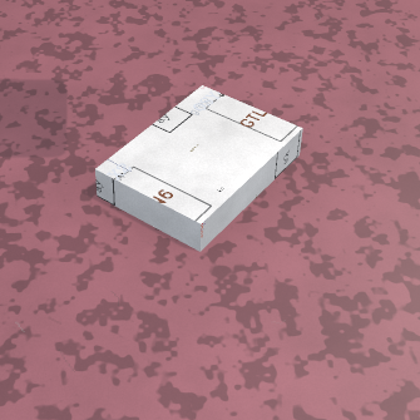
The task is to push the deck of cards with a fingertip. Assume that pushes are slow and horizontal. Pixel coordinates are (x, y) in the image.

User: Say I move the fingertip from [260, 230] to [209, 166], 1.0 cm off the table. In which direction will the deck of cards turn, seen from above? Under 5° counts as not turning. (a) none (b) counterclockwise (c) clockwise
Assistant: a

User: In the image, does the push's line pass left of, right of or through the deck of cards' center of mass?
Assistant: Through it

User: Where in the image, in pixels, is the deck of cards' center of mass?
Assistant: [201, 161]

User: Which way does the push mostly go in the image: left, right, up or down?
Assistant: up
